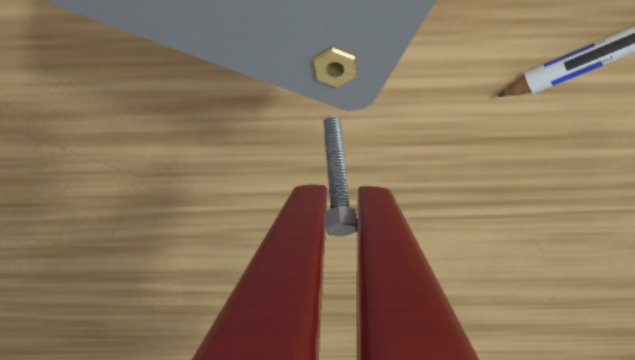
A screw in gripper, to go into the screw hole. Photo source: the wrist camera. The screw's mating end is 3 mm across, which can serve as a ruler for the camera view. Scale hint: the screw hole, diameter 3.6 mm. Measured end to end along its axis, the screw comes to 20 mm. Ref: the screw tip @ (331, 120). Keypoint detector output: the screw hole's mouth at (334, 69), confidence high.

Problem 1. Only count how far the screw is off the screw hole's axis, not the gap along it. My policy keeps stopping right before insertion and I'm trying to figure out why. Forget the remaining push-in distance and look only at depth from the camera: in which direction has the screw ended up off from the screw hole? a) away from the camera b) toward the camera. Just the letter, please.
b
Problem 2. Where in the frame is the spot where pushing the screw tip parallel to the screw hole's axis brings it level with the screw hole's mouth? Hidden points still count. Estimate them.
(335, 50)
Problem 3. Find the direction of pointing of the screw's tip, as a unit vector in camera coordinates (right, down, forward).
[-0.10, -0.85, 0.51]
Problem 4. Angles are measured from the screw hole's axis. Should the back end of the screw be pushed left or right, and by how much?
Left, 7°
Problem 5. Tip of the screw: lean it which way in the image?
Right
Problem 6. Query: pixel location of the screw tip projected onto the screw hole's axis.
(331, 139)
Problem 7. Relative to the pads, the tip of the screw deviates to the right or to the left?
Left
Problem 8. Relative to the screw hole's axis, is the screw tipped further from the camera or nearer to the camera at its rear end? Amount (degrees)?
18° further
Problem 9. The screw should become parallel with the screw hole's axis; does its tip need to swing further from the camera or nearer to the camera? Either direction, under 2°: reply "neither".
Further
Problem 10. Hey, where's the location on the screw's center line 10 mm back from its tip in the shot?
(336, 174)
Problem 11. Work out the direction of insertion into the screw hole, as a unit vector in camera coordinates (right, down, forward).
[0.00, -0.65, 0.76]
